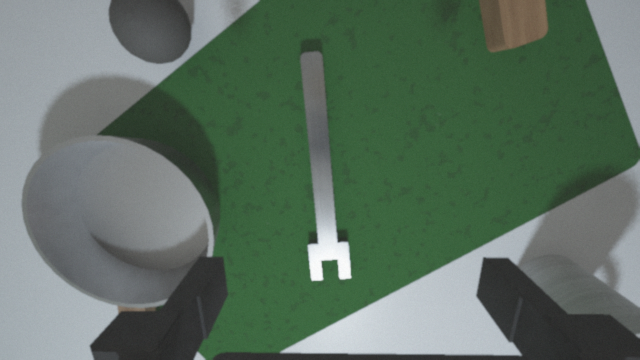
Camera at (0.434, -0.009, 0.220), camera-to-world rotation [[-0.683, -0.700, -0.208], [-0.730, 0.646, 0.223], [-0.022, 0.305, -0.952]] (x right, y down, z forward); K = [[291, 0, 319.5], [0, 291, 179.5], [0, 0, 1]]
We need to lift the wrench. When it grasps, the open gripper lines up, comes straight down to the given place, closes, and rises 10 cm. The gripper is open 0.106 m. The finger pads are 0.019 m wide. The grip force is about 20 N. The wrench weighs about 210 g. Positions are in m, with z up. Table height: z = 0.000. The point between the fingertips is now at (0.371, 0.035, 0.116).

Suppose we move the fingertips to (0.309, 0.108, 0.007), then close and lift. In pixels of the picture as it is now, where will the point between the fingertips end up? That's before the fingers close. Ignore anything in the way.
(324, 291)

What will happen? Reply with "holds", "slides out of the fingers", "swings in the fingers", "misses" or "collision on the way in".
misses
